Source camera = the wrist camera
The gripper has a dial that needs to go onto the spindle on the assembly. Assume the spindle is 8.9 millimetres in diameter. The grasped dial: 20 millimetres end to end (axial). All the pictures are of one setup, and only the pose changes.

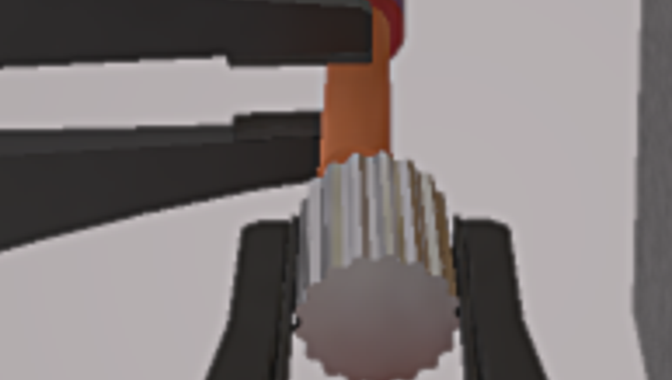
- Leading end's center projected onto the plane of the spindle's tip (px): (373, 173)

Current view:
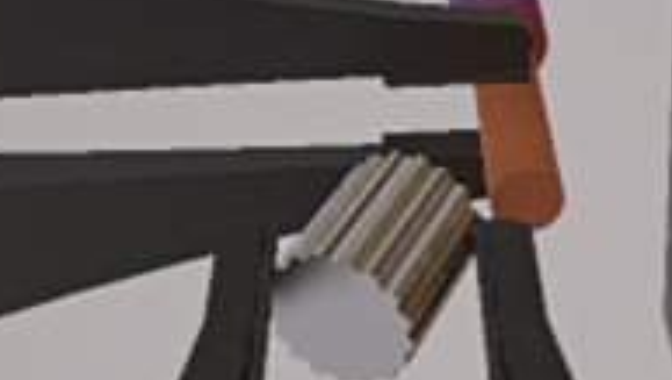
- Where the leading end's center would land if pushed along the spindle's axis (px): (411, 195)

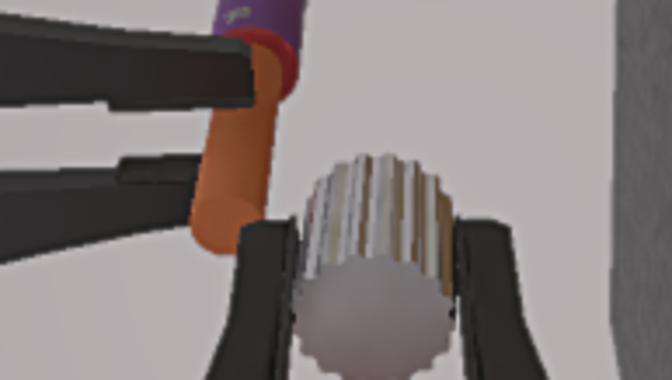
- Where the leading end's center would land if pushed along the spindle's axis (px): (379, 187)

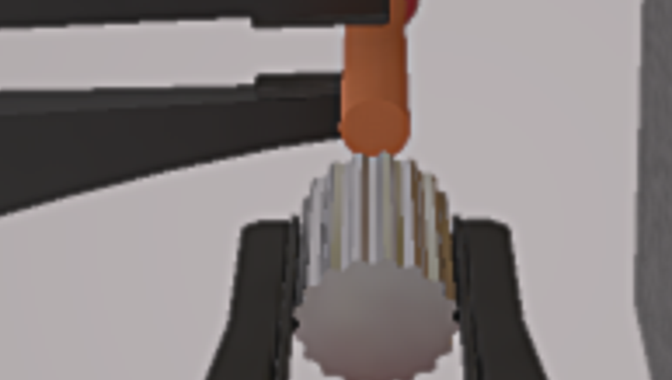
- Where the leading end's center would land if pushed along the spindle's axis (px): (375, 130)

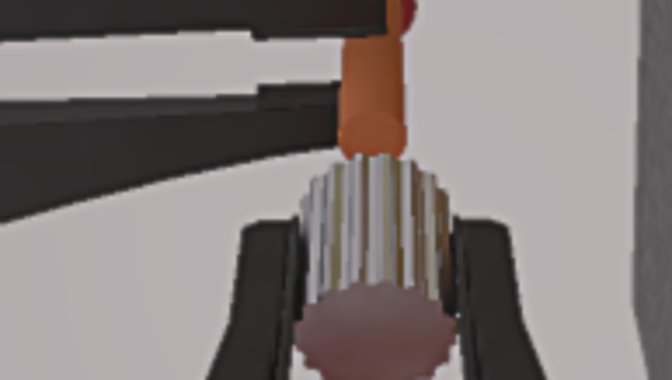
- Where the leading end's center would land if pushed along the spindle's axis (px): (375, 113)

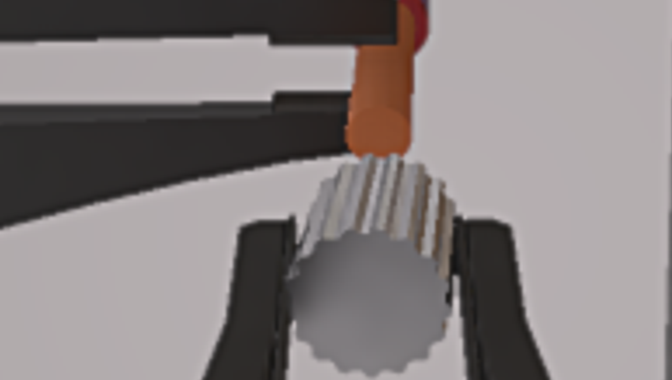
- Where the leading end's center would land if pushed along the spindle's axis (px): (391, 111)

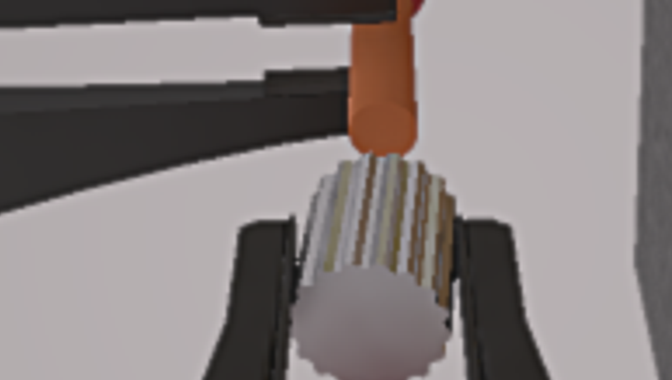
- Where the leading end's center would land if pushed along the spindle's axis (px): (383, 123)

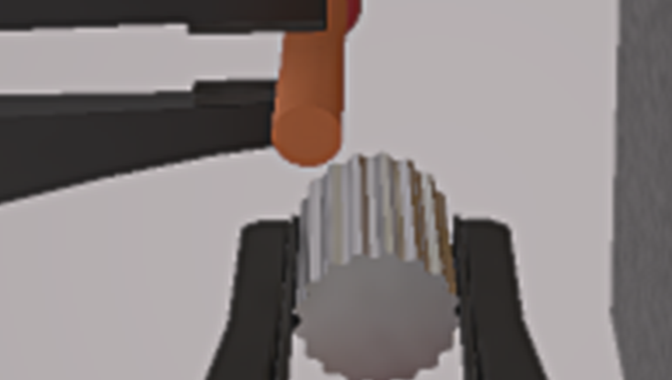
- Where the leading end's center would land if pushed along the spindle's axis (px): (372, 137)
